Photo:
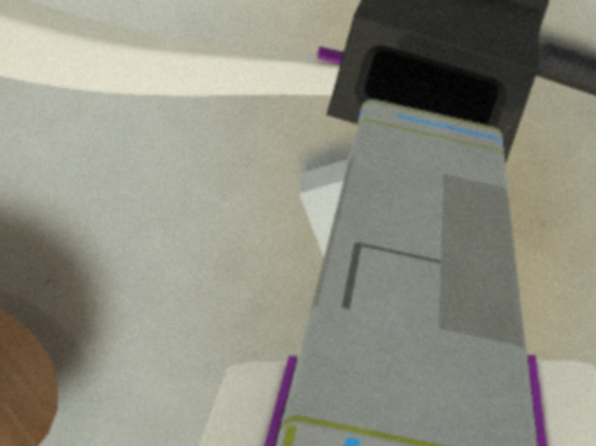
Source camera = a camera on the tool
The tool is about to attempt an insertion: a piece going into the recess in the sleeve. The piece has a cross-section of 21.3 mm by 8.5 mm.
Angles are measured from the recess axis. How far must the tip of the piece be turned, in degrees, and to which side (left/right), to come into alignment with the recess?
3 degrees, right
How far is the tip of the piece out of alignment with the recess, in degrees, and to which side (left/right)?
3 degrees, left
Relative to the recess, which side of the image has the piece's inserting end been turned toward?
Left
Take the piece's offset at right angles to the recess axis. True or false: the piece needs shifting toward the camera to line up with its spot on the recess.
False
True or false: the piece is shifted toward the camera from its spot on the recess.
True
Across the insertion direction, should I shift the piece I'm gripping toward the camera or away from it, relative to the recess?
I should shift it away from the camera.
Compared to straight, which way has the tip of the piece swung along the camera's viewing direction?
Away from the camera
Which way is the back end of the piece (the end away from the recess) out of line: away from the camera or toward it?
Toward it
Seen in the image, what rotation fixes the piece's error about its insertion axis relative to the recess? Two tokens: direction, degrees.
clockwise 3
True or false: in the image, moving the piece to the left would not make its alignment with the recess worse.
True
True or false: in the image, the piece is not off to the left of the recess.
True
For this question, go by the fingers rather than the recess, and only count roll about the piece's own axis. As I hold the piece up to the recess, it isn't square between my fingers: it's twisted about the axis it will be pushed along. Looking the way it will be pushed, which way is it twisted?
Clockwise
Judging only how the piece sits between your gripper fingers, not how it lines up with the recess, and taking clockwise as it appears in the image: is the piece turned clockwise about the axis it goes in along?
Yes
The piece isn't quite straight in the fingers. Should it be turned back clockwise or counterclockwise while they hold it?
It should be turned back counterclockwise, 14 degrees.
